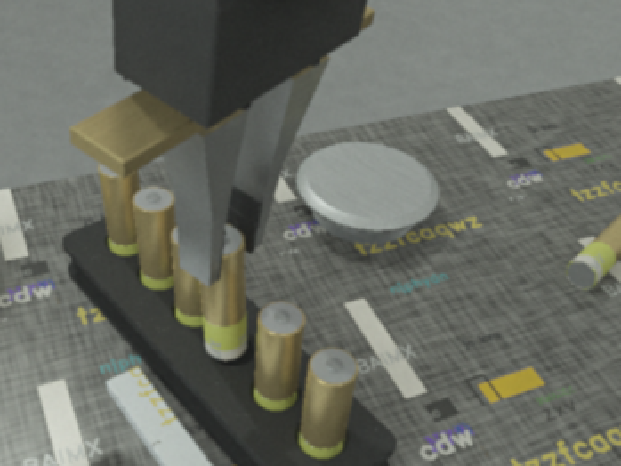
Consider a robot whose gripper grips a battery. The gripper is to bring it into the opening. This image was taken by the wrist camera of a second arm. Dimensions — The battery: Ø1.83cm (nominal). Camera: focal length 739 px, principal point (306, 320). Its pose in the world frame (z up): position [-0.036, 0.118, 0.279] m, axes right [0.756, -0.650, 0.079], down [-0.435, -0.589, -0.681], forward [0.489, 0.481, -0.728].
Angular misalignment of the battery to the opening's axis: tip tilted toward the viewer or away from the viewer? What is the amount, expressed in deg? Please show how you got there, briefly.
If it were straight, the battery would be seen about 41° from end-on
It's seen about 37° from end-on
Its top leans 41 - 37 = 4° toward the viewer, so its tip points away from the viewer
Answer: away, 4°

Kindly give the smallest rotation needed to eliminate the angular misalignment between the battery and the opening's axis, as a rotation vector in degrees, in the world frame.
[-2, 4, 0]

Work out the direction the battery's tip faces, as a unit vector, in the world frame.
[0.07, 0.03, -1.00]

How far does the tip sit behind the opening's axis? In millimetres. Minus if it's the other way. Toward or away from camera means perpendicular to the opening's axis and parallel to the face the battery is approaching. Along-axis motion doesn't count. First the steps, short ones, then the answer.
Tip at (226, 343), opening at (234, 347)
Gap along the axis ≈ 5.0 mm
Pushed straight in, it lands at (226, 351)
Its miss has a component of 3.5 px toward the viewer
Scale that way ≈ 1.68 px/mm
Offset = 3.5 / 1.68 = 2.1 mm
Answer: -2.1

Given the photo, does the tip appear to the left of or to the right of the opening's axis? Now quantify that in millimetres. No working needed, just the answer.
left, 3.5 mm

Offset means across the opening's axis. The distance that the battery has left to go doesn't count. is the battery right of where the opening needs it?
no

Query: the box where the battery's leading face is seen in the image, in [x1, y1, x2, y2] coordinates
[205, 327, 246, 360]

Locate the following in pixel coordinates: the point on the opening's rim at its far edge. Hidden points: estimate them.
(234, 332)

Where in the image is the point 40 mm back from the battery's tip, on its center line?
(222, 283)

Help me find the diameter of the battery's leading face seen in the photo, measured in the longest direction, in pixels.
41 px

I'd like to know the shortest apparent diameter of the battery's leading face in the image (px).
32 px

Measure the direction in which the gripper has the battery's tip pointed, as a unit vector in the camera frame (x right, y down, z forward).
[-0.05, 0.63, 0.77]

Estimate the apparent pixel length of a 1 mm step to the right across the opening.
2.2
